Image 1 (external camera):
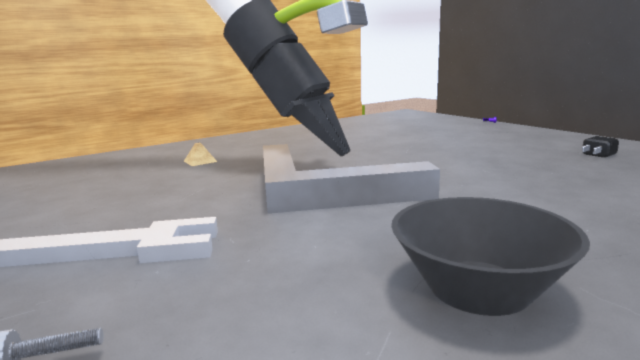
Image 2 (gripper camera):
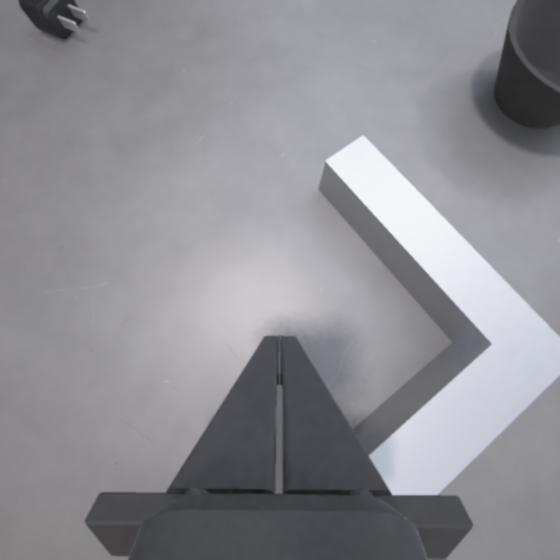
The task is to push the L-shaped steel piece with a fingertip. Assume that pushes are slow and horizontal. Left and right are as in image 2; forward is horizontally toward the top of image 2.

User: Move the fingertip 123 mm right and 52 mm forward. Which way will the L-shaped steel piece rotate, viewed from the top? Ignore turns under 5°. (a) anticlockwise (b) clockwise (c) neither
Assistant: b
